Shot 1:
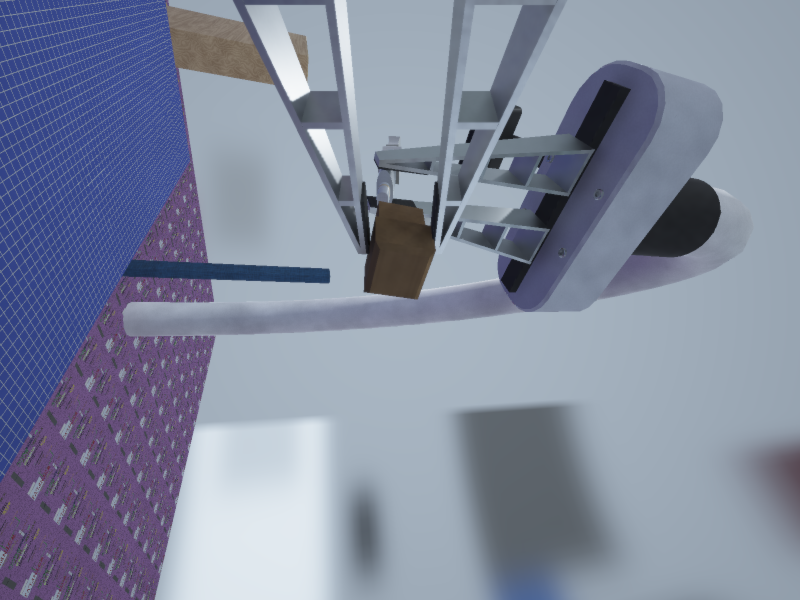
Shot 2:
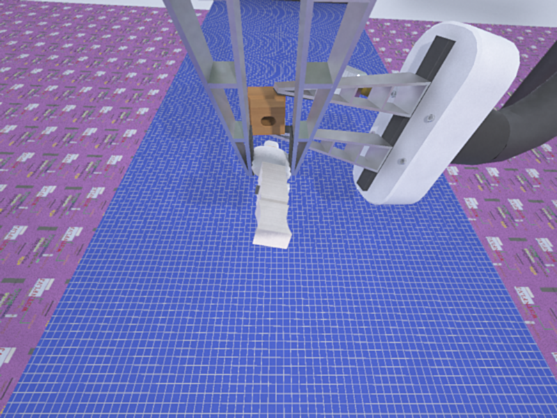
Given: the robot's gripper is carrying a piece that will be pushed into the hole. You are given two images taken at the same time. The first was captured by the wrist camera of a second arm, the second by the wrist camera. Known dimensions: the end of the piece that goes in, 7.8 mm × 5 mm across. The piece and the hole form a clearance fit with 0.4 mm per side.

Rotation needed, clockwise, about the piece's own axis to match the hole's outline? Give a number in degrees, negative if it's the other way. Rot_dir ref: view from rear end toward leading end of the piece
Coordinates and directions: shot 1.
-13
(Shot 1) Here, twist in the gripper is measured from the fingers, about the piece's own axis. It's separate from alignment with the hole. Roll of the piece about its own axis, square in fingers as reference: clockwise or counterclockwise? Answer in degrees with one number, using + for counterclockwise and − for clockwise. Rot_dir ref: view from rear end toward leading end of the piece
-13
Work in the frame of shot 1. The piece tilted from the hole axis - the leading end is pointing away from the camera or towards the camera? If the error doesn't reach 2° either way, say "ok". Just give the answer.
towards
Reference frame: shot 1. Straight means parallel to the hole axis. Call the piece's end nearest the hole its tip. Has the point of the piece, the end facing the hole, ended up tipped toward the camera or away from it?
Toward the camera
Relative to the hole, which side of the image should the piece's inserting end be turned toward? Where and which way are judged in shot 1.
Right
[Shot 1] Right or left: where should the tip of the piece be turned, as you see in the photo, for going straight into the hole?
right
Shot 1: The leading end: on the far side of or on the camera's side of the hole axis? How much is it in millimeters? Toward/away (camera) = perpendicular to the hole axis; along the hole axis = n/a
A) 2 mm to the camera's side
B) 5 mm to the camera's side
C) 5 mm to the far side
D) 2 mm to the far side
A
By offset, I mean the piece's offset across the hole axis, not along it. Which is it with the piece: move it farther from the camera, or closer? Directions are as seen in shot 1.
Move it farther from the camera, 2 mm.
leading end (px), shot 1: (382,200)
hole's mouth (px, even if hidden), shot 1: (395,226)
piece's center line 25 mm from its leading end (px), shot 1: (387,178)
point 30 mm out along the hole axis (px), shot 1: (392,189)
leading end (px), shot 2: (271,145)
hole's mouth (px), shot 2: (268,121)
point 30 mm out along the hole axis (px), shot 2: (271,149)
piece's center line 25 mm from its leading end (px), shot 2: (271,167)
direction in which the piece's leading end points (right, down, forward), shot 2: [-0.03, -0.61, 0.79]
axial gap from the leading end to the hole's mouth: 18 mm
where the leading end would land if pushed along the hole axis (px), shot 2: (269,129)
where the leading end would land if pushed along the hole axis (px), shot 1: (383,223)
